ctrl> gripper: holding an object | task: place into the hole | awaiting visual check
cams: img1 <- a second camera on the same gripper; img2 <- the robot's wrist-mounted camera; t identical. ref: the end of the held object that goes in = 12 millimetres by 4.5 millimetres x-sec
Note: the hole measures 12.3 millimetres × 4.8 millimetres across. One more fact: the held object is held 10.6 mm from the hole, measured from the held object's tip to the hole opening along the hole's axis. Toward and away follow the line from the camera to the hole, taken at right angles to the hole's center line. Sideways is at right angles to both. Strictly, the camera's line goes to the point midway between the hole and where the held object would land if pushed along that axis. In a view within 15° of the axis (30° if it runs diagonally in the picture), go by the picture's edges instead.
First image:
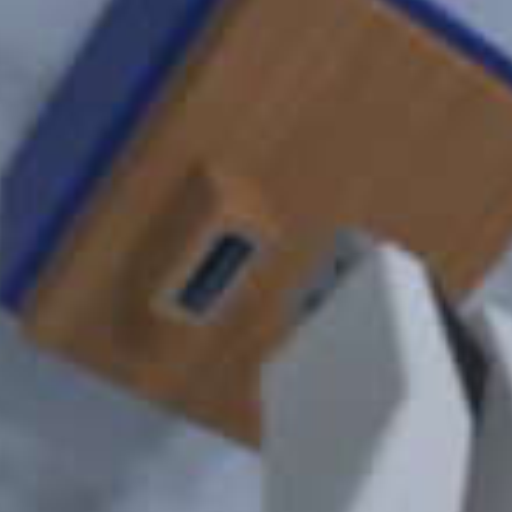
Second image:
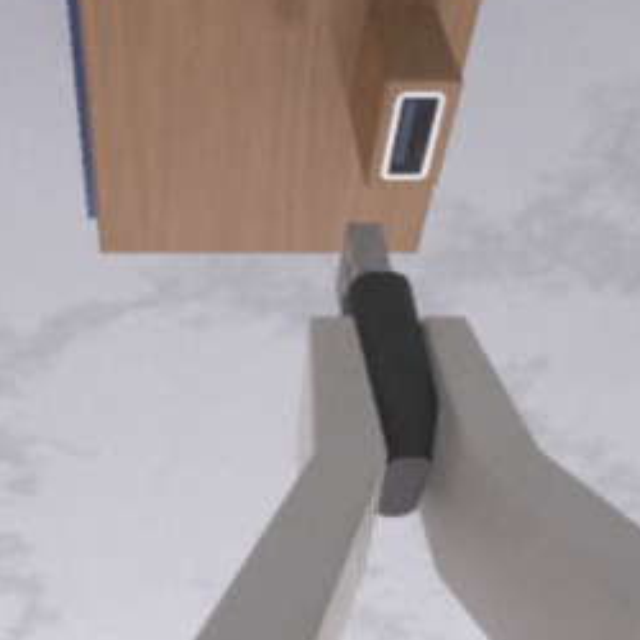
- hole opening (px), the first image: (213, 274)
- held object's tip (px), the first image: (329, 269)
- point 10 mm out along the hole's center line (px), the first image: (225, 313)
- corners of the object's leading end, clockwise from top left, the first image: (345, 220), (375, 238), (314, 316), (284, 300)
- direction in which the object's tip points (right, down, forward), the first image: [-0.10, -0.47, 0.88]
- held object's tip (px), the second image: (357, 255)
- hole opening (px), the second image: (412, 137)
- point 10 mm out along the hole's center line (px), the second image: (426, 185)
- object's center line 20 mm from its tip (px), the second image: (379, 371)
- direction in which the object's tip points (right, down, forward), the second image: [0.00, -0.74, 0.67]
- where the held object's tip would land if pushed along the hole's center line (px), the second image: (347, 204)
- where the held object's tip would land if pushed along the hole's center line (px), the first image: (309, 231)
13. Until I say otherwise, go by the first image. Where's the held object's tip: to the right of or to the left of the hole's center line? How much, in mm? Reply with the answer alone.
13.3 mm right
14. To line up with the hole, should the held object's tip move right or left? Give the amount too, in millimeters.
13.3 mm left
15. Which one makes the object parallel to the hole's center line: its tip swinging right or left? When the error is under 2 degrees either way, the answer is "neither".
neither
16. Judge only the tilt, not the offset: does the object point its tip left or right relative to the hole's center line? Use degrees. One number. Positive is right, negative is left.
0
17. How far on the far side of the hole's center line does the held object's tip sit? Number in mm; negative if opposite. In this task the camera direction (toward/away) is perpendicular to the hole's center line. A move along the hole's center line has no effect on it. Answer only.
-0.5
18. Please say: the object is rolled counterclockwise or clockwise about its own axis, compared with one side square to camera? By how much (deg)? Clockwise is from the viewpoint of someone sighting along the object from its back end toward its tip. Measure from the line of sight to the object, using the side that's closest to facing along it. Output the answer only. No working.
28 degrees counterclockwise
